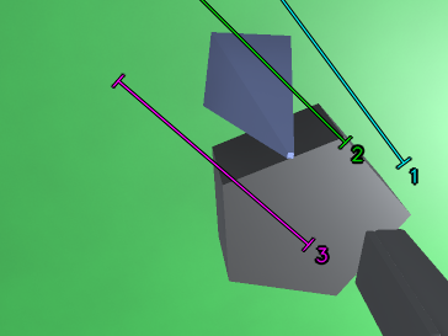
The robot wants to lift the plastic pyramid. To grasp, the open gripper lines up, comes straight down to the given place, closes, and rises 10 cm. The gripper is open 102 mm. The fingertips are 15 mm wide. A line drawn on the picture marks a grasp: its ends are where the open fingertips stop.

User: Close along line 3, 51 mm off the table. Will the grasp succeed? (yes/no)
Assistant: no
